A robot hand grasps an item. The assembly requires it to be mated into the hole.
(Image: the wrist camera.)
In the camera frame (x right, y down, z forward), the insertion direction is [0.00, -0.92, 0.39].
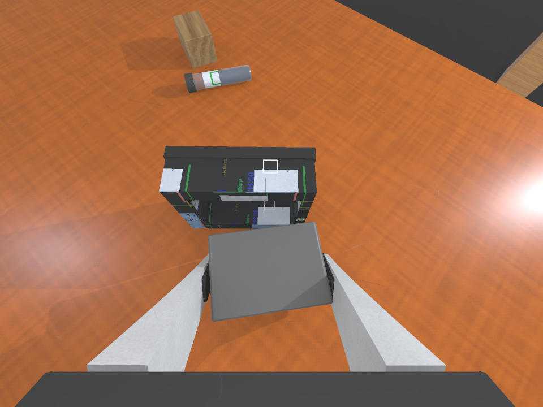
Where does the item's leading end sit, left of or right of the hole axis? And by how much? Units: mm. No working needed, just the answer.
9 mm right

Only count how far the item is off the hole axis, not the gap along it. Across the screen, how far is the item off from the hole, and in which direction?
9 mm to the right

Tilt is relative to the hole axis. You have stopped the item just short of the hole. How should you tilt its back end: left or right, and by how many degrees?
Left, 8°

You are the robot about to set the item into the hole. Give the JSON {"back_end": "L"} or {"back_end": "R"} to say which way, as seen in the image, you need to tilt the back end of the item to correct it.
{"back_end": "L"}

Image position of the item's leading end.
x=263, y=237

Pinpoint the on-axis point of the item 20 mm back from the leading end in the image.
x=267, y=273

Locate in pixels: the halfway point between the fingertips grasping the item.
x=268, y=263

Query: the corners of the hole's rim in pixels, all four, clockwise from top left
x=189, y=200, x=301, y=201, x=294, y=224, x=206, y=224

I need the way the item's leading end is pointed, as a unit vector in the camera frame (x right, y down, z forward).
[-0.14, -0.92, 0.38]

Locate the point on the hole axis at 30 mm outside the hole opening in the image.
x=246, y=267

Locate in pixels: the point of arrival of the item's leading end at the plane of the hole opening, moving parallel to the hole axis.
x=263, y=215

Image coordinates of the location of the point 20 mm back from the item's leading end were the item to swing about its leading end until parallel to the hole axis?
x=262, y=273
